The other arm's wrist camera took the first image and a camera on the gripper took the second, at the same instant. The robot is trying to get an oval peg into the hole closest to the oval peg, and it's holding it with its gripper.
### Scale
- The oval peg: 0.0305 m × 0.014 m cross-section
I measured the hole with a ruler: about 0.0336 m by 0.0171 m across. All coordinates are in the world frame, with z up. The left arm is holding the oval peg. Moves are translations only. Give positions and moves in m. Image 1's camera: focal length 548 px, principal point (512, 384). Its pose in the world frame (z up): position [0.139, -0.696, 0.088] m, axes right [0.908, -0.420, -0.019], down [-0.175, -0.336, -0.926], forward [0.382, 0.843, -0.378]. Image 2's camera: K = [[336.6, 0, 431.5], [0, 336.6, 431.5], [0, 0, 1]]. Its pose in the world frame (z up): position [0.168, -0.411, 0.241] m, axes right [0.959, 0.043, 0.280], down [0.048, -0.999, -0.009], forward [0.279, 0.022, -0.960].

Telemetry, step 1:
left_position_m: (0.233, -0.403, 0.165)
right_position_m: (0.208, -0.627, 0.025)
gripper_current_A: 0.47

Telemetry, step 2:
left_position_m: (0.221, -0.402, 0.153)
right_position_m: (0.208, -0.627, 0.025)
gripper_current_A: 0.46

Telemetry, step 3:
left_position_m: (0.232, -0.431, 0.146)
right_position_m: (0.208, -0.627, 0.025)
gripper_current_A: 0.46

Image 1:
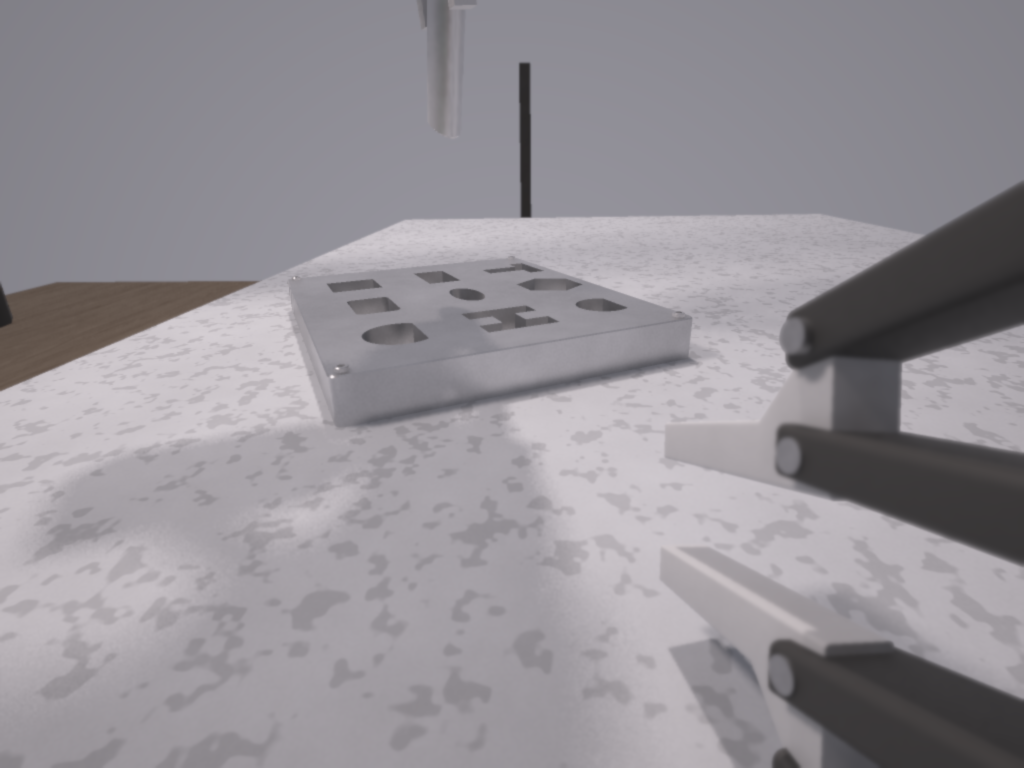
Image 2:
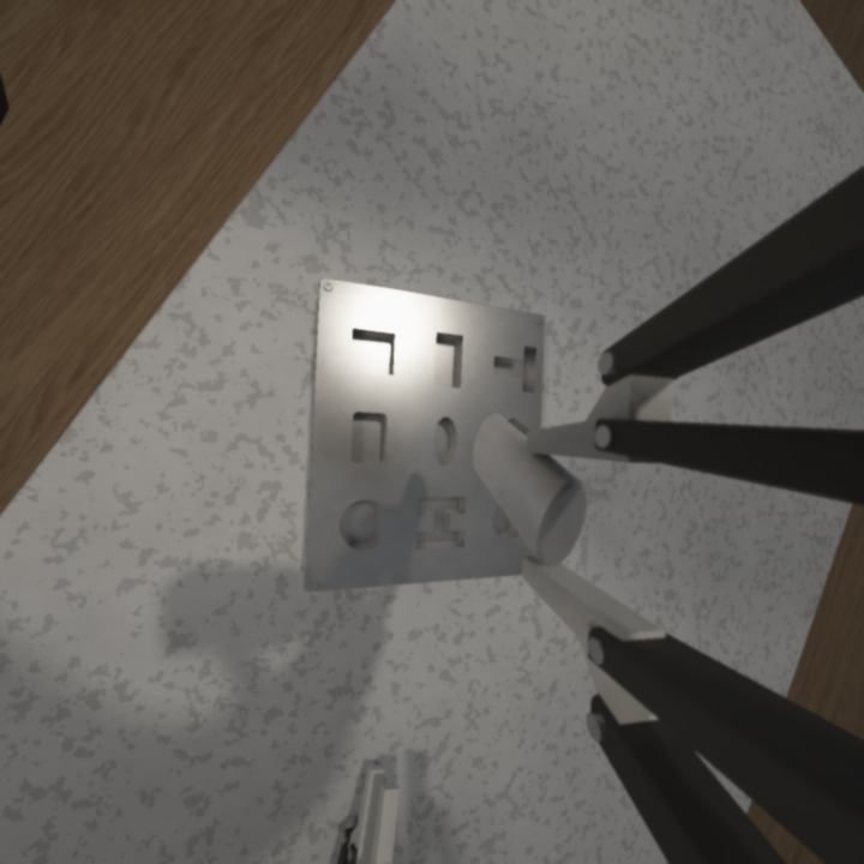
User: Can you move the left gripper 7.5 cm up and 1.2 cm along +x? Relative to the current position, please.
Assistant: (0.012, 0.000, 0.075)

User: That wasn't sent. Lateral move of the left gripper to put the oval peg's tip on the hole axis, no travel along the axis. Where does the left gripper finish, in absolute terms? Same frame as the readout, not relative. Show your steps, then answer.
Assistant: Now at (0.232, -0.431, 0.146)
Move by (0.008, 0.000, 0.000)
x: 0.232 + 0.008 = 0.240
y: -0.431 + 0.000 = -0.431
z: 0.146 + 0.000 = 0.146
Answer: (0.240, -0.431, 0.146)
